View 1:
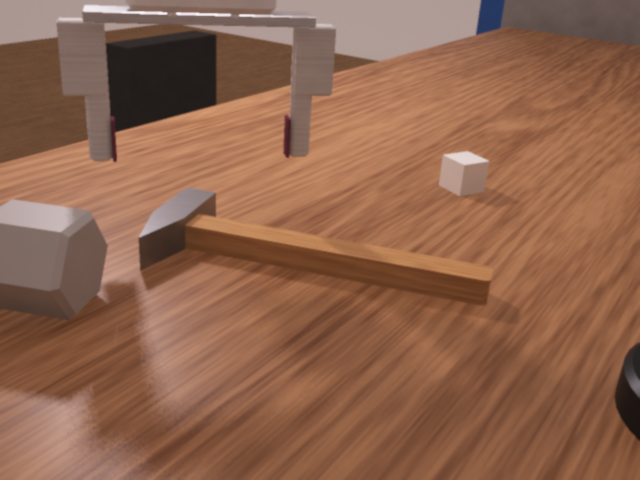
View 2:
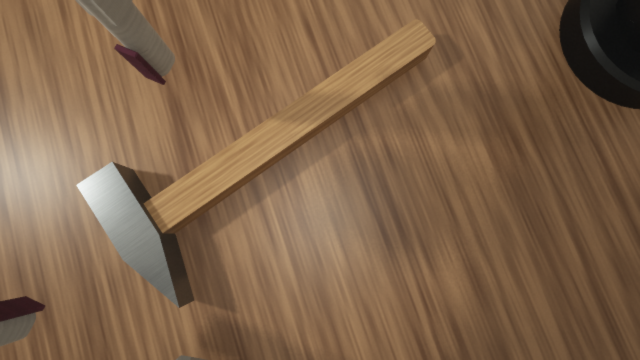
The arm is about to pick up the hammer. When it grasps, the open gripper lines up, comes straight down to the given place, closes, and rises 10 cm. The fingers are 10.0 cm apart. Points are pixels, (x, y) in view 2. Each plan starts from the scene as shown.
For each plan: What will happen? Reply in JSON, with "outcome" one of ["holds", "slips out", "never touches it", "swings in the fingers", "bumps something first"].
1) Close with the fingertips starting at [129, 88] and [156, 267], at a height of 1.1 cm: {"outcome": "bumps something first"}
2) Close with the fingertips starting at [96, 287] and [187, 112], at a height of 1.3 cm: {"outcome": "holds"}
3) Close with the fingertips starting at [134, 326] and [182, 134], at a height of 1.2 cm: {"outcome": "holds"}
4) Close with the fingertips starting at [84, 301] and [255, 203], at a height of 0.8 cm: {"outcome": "holds"}
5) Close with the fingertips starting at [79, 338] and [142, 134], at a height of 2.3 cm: {"outcome": "never touches it"}
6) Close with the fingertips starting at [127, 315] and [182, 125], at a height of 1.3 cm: {"outcome": "holds"}
